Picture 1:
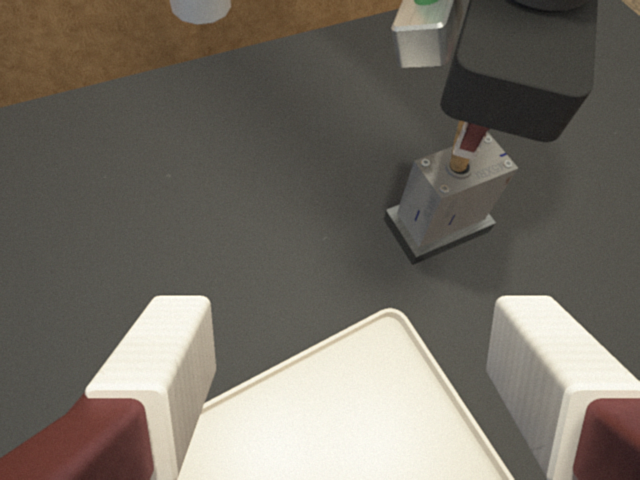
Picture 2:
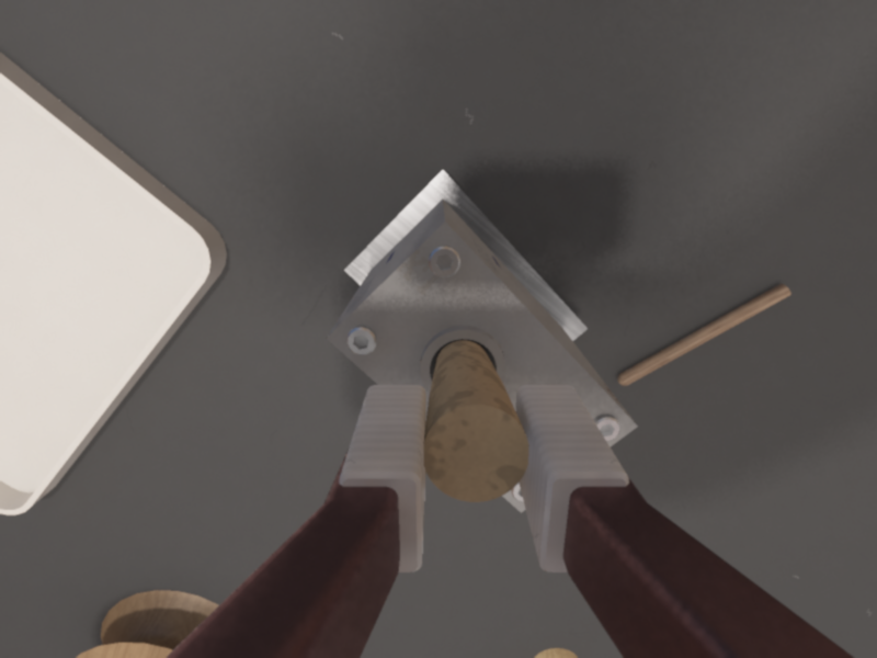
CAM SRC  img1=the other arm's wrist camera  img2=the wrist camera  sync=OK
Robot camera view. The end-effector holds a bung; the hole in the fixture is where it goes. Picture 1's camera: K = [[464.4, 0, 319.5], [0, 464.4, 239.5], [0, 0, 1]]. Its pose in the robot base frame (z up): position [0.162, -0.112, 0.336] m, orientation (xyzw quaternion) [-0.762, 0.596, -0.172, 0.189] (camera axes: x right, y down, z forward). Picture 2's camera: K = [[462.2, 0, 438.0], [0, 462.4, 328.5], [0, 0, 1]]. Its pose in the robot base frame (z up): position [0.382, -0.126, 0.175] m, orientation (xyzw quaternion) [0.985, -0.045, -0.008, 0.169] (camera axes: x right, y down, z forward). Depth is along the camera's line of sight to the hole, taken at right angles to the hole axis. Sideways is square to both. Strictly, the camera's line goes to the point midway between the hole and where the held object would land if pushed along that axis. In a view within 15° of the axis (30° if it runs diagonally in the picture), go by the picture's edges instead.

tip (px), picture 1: (458, 165)
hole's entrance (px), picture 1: (459, 166)
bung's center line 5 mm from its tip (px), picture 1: (459, 160)
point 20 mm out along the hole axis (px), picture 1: (468, 146)
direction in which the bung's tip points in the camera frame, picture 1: [0.06, 0.52, 0.85]
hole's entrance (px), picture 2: (463, 370)
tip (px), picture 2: (462, 366)
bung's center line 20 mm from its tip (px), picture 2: (468, 403)
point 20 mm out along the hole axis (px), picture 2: (468, 418)
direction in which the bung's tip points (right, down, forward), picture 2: [0.00, -0.24, 0.97]
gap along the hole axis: 0.7 mm
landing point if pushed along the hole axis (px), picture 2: (462, 364)
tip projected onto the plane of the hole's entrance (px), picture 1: (457, 165)
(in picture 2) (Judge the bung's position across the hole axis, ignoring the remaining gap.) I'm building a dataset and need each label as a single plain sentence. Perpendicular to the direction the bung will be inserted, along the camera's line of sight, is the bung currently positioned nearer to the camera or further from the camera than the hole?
It is positioned nearer to the camera.
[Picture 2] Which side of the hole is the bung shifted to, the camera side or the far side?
The camera side, 1.3 mm.
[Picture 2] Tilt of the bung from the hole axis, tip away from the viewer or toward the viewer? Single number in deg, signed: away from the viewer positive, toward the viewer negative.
+6
